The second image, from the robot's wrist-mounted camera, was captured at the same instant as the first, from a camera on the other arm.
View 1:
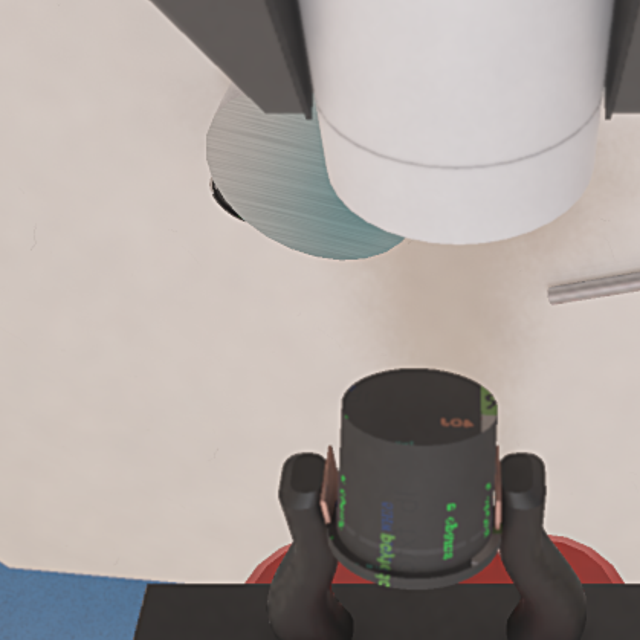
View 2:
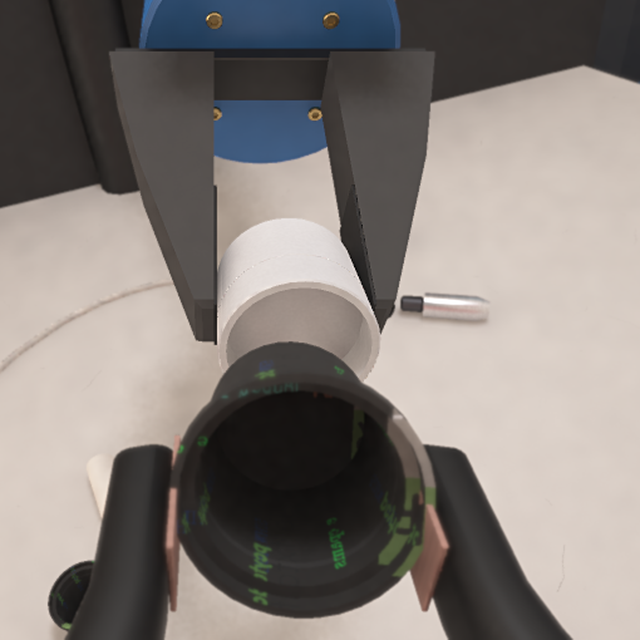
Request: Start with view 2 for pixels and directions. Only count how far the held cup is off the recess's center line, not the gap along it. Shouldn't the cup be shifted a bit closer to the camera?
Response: No
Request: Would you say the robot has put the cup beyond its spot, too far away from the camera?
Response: No
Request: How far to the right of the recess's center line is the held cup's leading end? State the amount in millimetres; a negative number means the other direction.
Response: -4
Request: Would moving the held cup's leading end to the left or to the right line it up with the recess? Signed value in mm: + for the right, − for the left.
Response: +4
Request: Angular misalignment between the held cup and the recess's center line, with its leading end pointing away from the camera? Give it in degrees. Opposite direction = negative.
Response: +22
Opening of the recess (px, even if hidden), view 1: [460, 157]
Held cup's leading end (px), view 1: [420, 403]
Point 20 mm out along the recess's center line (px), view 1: [463, 276]
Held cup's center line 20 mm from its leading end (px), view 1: [415, 513]
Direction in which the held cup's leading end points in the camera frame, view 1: [0.07, -0.85, -0.52]
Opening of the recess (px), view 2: [298, 350]
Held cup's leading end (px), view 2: [288, 419]
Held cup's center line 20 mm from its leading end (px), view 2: [298, 484]
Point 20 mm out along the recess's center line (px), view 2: [312, 418]
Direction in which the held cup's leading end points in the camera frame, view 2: [0.07, -0.17, 0.98]
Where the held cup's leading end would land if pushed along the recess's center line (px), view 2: [270, 298]
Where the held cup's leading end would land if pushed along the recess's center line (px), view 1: [403, 222]
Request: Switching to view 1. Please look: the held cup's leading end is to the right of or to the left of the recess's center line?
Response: Left
